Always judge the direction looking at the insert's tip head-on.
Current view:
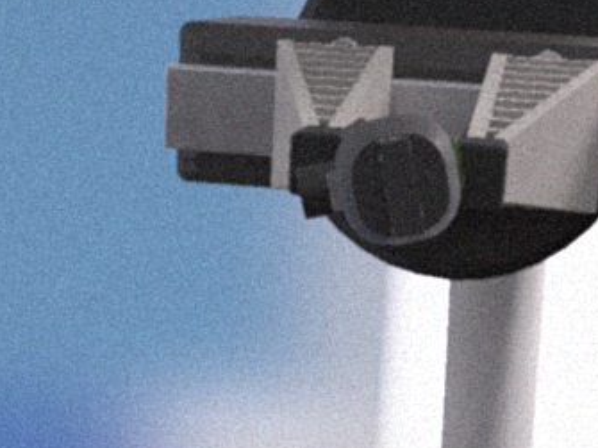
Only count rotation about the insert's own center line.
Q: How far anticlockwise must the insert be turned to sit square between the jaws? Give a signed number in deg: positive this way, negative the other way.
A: -14.9
